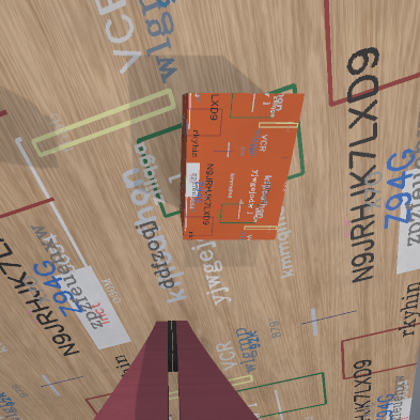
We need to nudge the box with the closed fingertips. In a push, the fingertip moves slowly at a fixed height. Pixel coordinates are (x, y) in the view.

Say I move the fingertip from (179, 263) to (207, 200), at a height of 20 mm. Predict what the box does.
It slides along with almost no turn.
